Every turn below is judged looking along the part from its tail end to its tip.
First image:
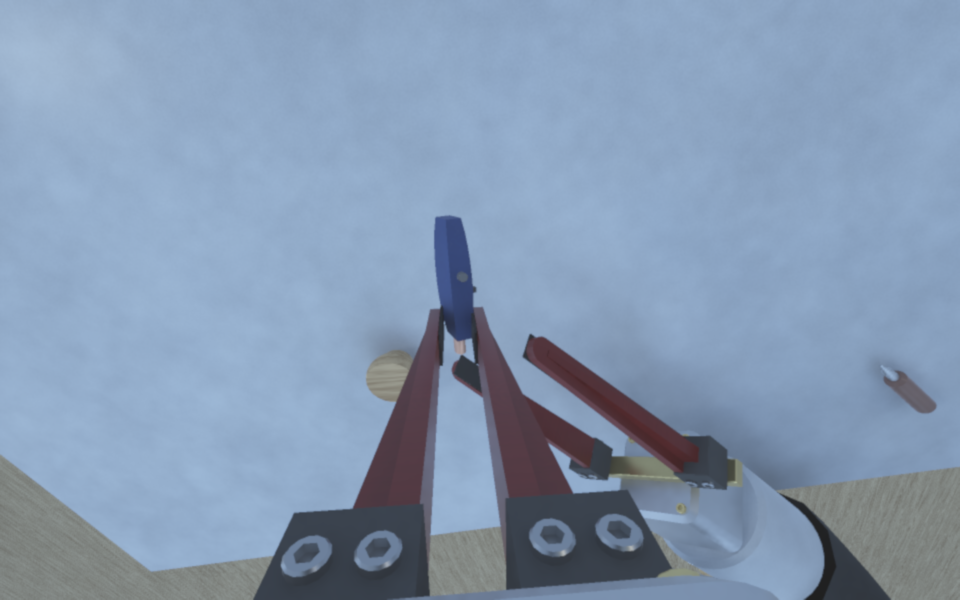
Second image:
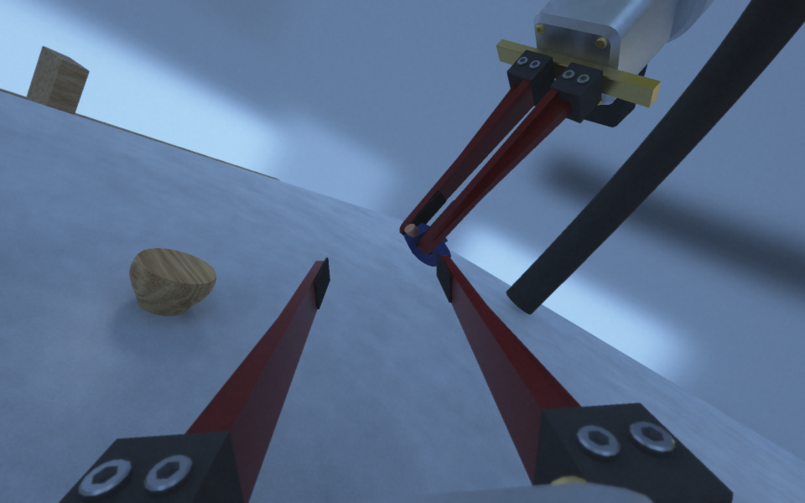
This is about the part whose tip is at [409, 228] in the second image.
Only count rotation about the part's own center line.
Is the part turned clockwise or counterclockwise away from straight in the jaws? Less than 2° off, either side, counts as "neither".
counterclockwise
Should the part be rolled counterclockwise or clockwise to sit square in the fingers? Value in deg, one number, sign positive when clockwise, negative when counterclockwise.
19
